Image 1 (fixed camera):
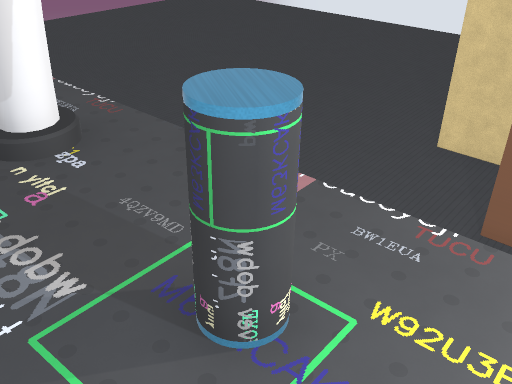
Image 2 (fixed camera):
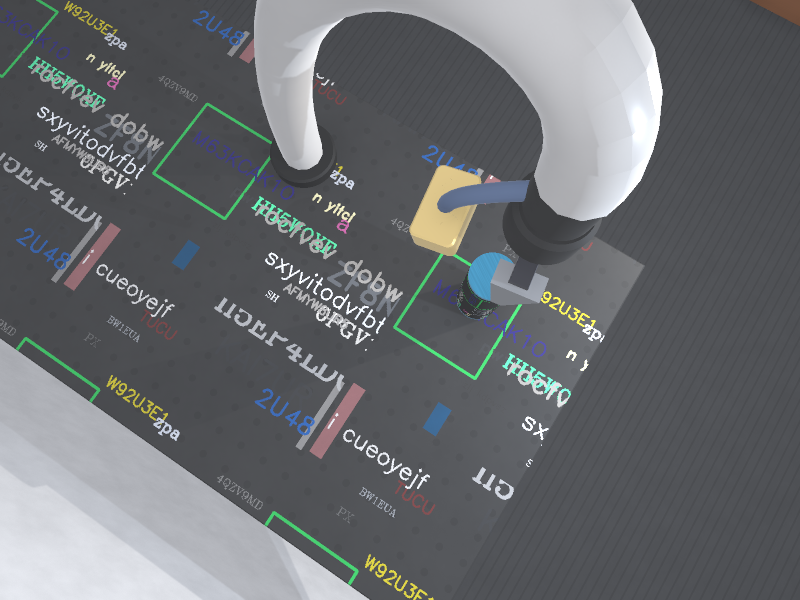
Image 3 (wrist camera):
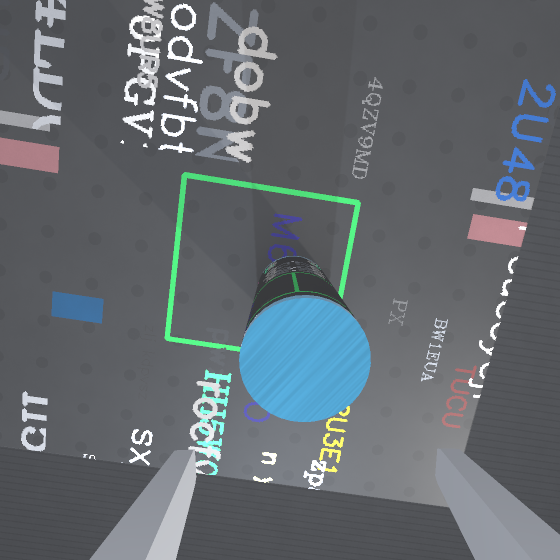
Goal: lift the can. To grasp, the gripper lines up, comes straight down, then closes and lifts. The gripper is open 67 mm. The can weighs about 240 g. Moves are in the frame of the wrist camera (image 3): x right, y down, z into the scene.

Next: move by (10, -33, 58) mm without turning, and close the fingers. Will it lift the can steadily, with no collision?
No.
